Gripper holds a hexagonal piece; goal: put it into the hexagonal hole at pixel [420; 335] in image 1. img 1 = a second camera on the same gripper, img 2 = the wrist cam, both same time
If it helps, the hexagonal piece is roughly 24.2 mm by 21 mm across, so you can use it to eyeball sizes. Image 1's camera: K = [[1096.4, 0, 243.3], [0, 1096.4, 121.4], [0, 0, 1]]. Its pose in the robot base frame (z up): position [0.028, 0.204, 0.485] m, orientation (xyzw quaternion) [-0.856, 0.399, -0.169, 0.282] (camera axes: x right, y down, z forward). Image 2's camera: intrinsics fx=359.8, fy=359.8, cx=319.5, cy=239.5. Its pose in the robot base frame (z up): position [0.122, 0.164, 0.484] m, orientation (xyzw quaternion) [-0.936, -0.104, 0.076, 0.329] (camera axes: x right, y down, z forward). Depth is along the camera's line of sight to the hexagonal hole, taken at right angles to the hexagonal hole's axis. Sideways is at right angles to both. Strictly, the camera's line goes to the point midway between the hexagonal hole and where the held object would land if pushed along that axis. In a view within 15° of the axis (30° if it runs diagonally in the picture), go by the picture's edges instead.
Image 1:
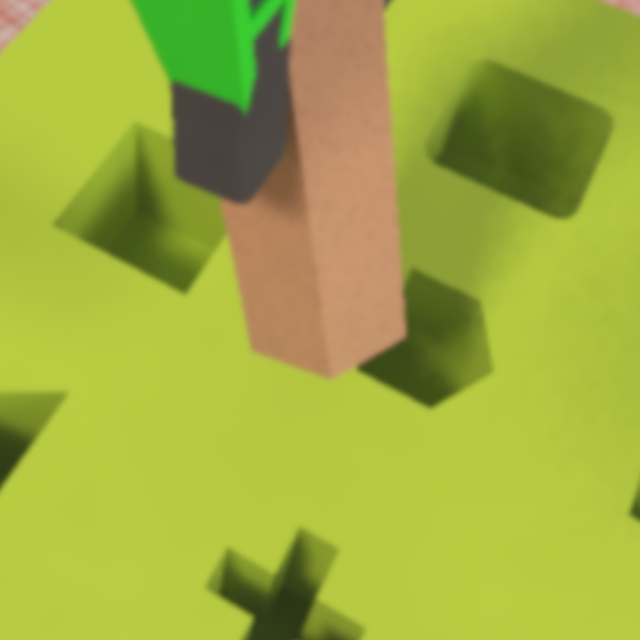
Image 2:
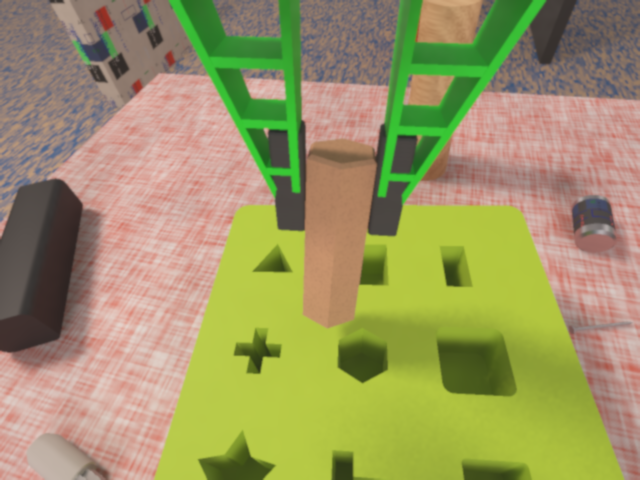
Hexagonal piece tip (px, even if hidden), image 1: [325, 315]
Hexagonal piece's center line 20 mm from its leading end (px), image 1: [311, 213]
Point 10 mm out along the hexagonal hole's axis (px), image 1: [433, 304]
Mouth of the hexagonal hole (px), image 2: [362, 354]
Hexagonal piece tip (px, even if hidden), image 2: [328, 308]
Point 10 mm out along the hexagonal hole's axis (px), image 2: [362, 345]
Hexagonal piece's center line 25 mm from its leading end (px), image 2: [332, 262]
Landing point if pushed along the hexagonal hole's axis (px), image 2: [331, 327]
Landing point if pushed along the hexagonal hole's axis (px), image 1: [311, 371]
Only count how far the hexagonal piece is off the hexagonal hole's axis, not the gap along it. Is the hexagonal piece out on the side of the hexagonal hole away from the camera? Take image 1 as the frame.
No
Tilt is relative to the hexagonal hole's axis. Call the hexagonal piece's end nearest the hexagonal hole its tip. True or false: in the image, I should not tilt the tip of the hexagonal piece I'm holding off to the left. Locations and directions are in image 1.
False
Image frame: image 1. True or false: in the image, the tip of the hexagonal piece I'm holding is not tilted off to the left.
True
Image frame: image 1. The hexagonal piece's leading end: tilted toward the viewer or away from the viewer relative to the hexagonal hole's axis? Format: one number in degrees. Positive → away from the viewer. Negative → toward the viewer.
-8
